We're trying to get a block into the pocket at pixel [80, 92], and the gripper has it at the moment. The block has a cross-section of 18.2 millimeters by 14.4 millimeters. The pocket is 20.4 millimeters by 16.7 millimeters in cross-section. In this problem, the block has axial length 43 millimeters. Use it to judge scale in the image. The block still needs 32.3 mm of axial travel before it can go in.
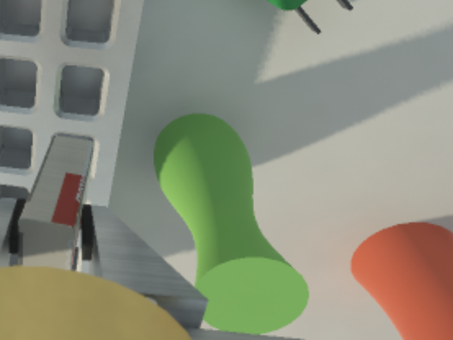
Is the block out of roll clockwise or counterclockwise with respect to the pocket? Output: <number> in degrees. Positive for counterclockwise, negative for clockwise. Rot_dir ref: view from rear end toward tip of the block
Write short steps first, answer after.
Across its tip, its midline runs from [50, 157] to [92, 163]
Matched to the pocket, that would run from [50, 157] to [92, 164]
So it's rolled about 1° counterclockwise
=> 1
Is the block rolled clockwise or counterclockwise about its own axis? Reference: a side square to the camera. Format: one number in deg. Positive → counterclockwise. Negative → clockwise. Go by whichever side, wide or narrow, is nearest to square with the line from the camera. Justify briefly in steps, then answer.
Across its tip, its midline runs from [50, 157] to [92, 163]
Square to the camera, that would run from [51, 154] to [91, 166]
So it's rolled about 9° counterclockwise
=> 9
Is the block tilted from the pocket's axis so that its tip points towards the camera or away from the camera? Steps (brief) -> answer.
Tip at [71, 160]
30 mm back along its center line: [54, 216]
If it were straight, that would be at [63, 214]
The difference has a component of 3.6 px away from the camera
At about 2.81 px/mm, that's 3.6 / 2.81 = 1.3 mm
Its rear end leans asin(1.3 / 30) = 2° that way, so its tip points towards the camera
=> Towards
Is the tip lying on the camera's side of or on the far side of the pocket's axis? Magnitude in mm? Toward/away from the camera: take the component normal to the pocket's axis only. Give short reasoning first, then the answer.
Tip at [71, 160], pocket at [80, 92]
Gap along the axis ≈ 32.3 mm
Pushed straight in, it lands at [76, 120]
Its miss has a component of 27.7 px away from the camera
Scale that way ≈ 2.29 px/mm
Offset = 27.7 / 2.29 = 12.1 mm
=> Far side, 12.1 mm
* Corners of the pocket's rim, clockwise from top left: [61, 65], [105, 70], [98, 118], [57, 113]
